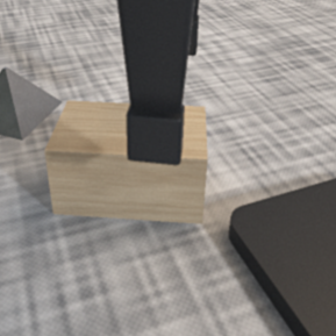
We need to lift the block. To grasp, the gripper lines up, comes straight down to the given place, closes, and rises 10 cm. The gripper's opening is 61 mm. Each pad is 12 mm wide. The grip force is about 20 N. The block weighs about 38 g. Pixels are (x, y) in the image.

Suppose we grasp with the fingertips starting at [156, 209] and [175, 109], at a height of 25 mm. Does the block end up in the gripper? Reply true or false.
true
